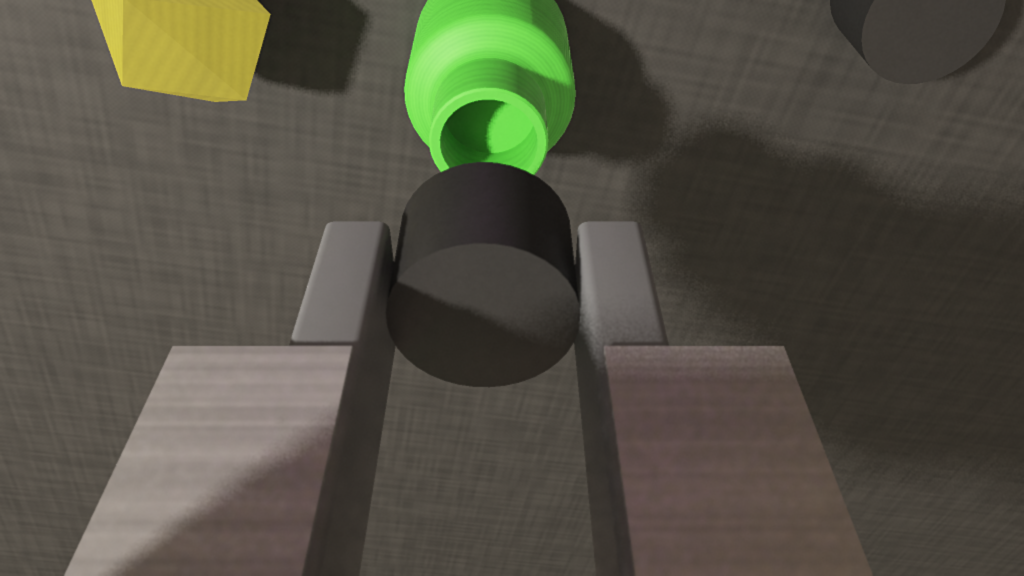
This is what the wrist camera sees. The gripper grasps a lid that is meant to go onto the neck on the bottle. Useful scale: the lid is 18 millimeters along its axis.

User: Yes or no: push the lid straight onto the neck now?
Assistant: Yes. It's lined up and straight, so push it straight on.
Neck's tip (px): (488, 144)
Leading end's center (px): (485, 234)
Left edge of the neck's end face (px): (428, 142)
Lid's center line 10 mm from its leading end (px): (484, 280)
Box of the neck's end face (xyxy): [429, 89, 548, 194]
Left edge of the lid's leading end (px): (400, 231)
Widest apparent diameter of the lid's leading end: 169 px
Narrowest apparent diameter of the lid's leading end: 137 px
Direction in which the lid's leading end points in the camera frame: [0.00, -0.65, 0.76]
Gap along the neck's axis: 2.4 cm
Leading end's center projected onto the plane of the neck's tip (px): (488, 145)
